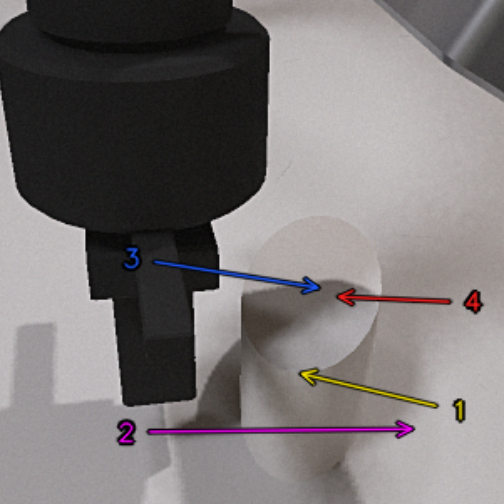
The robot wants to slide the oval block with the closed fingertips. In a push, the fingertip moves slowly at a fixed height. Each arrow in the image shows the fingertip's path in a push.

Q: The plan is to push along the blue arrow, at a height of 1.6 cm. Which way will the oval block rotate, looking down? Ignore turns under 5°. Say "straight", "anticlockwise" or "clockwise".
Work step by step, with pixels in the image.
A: The push goes from [154, 261] to [317, 287].
In the image, it goes mostly right.
The center of mass is at [309, 336]. Projected to the push's height, it's at [308, 344].
The push's line passes above the center of mass.
Pushing right, above the center of mass, turns it clockwise.
Answer: clockwise
